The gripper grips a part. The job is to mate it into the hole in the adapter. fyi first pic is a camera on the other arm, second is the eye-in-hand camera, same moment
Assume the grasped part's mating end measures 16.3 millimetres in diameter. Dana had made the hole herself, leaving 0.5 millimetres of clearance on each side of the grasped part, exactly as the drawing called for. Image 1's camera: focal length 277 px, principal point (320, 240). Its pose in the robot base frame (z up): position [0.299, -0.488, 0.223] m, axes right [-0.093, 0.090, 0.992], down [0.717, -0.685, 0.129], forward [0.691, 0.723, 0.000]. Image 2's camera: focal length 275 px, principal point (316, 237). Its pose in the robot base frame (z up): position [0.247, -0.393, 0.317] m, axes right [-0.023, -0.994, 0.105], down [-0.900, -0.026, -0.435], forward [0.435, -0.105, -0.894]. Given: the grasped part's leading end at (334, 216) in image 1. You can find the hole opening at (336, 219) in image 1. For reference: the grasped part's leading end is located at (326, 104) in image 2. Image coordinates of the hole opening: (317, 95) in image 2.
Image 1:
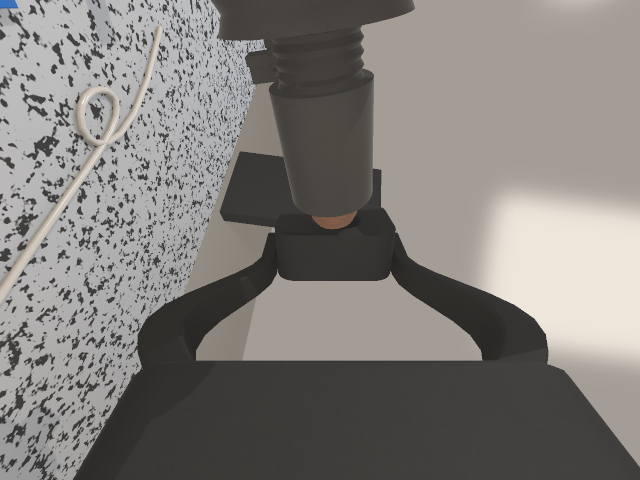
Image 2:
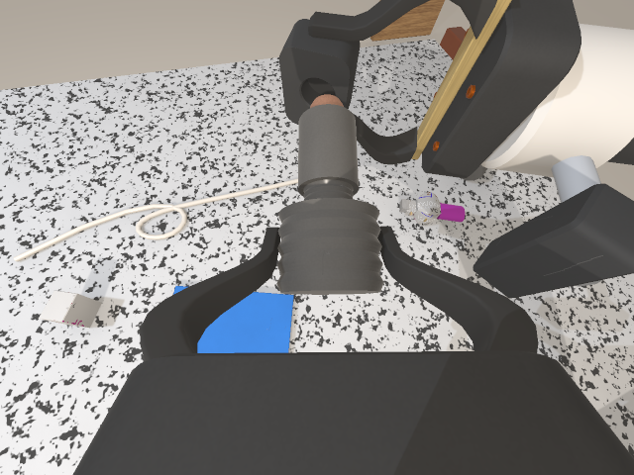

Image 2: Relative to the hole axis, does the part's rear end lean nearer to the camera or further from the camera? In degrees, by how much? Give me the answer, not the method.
further, 2°
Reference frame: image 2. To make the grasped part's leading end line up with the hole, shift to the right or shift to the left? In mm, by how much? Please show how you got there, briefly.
Leading end at (326, 104), hole at (317, 95)
Gap along the axis ≈ 3.3 mm
Pushed straight in, it lands at (328, 100)
Its miss has a component of 11.6 px to the right
Scale that way ≈ 2.1 px/mm
Offset = 11.6 / 2.1 = 5.5 mm
Answer: left, 5.5 mm
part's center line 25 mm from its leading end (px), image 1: (327, 152)
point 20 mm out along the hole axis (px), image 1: (338, 167)
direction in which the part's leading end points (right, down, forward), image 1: [0.12, 0.72, 0.68]
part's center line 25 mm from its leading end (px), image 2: (327, 151)
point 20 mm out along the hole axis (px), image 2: (305, 126)
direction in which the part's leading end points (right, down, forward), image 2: [-0.01, -0.97, 0.24]
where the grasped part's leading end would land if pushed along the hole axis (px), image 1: (334, 225)
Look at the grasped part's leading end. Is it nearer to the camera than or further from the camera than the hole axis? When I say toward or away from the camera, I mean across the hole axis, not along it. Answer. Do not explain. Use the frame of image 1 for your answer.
nearer
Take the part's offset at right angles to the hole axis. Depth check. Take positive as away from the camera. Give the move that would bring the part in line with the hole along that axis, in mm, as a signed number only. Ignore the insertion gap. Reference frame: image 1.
+5.5
